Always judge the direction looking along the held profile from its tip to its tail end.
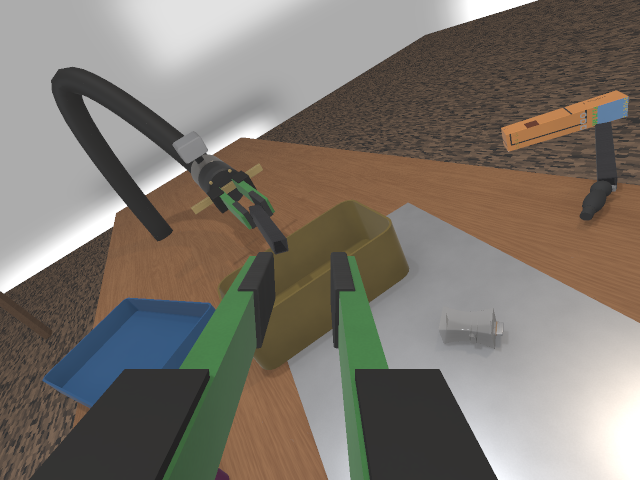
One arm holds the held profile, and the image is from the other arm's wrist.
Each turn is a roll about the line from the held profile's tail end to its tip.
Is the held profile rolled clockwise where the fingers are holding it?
Yes
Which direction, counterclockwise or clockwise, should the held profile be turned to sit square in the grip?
Counterclockwise
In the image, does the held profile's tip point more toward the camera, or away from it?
Toward
